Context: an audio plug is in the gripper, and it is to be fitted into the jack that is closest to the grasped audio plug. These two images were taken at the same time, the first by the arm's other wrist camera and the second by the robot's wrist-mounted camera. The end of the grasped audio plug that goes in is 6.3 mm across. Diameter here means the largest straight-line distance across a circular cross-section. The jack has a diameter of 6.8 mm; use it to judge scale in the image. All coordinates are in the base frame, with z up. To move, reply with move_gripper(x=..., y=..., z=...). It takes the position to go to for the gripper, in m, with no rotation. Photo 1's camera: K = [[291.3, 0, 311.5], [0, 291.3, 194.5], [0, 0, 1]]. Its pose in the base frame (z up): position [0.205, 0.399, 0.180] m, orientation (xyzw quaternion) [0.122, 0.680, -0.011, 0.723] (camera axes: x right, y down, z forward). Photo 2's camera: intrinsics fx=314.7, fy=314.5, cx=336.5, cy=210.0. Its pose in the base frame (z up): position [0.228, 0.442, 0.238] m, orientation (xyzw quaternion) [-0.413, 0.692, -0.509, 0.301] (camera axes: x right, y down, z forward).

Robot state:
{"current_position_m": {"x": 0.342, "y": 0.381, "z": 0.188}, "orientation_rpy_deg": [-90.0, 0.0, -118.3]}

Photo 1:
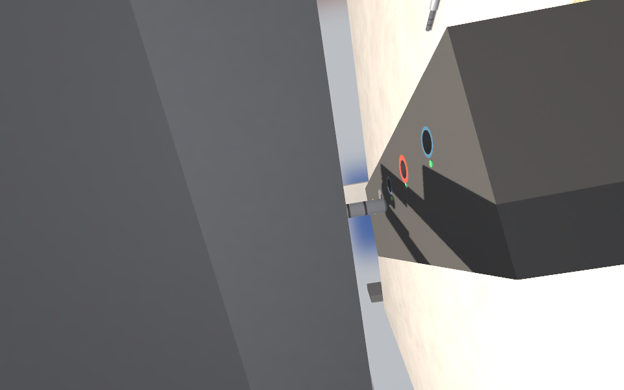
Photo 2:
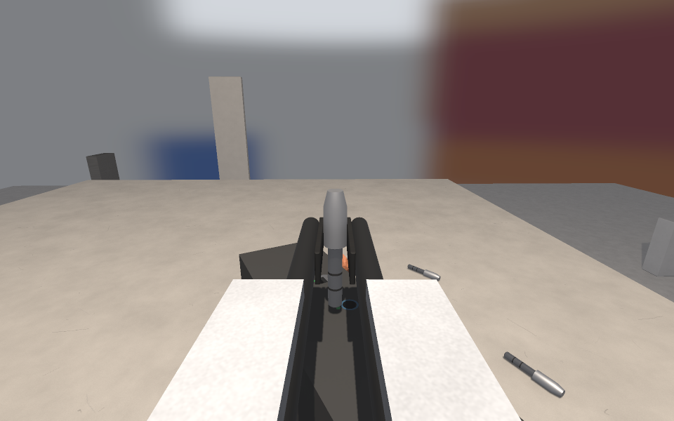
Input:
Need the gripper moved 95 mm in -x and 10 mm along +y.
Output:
move_gripper(x=0.247, y=0.391, z=0.188)

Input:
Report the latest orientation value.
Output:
[-90.0, 0.0, -118.3]
